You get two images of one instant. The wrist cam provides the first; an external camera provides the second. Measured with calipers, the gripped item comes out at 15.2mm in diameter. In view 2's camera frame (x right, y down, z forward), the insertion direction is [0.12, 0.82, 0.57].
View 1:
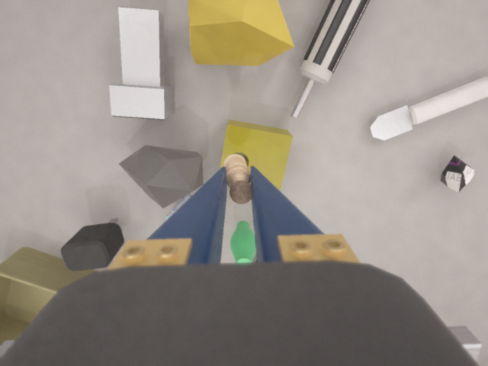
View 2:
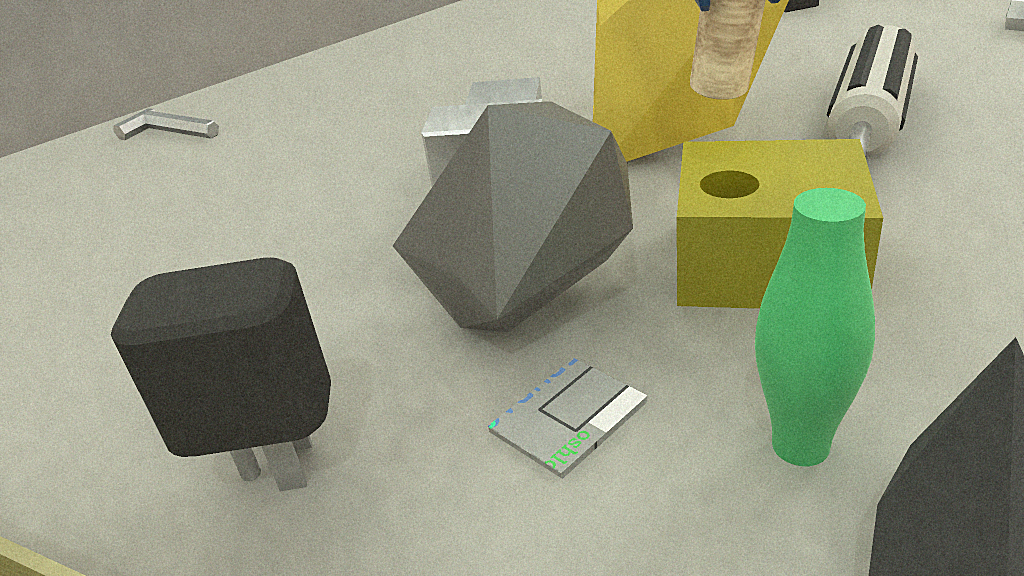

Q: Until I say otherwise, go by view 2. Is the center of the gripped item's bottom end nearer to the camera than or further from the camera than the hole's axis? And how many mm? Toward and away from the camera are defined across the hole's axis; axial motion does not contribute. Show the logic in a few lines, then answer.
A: View 2: leading end at (718, 86), hole at (729, 184)
View 1: leading end at (234, 164), hole at (238, 162)
Let g be the gap along the axis, d the offset away from view 2's camera, and s the offset to the right in view 2
s ≈ -3.6 mm
In view 2 it looks 25.6 mm out along the axis: 0.88 g + 0.48 d = 25.6
In view 1 it looks 1.3 mm out along the axis: 0.27 g - 0.95 d + 0.17 s = 1.3
Solving: g = 26.1 mm, d = 5.4 mm
=> further, 5.4 mm
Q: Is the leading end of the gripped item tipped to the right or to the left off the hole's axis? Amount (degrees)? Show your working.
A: Leading end at (718, 86)
20 mm back along its center line: (731, 13)
If it were straight, that would be at (720, 10)
The difference has a component of 10.4 px to the right
At about 4.15 px/mm, that's 10.4 / 4.15 = 2.5 mm
Its tail end leans asin(2.5 / 20) = 7° that way, so its leading end points to the left
=> left, 7°
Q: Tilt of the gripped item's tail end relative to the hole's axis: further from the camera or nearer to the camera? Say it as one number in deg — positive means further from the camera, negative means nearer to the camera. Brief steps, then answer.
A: If it were straight, the gripped item would be seen about 68° from end-on
It's seen about 63° from end-on
Its tail end leans 68 - 63 = 5° nearer to the camera, so its leading end points further from the camera
=> -5
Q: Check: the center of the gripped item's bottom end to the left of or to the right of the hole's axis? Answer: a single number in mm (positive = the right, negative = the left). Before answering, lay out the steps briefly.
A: Leading end at (718, 86), hole at (729, 184)
Gap along the axis ≈ 26.3 mm
Pushed straight in, it lands at (716, 174)
Its miss has a component of 13.5 px to the left
Scale that way ≈ 3.69 px/mm
Offset = 13.5 / 3.69 = 3.7 mm
=> -3.7
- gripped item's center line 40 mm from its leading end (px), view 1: (241, 190)
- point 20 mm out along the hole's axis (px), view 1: (238, 169)
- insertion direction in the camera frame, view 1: [-0.01, -0.33, 0.94]
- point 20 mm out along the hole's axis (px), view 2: (731, 116)
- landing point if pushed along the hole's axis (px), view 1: (235, 154)
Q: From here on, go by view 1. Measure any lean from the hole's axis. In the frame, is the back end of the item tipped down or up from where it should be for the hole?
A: down
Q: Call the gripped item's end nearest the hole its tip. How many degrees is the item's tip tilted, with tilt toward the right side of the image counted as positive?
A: -6°
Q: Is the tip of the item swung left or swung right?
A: It's swung left.
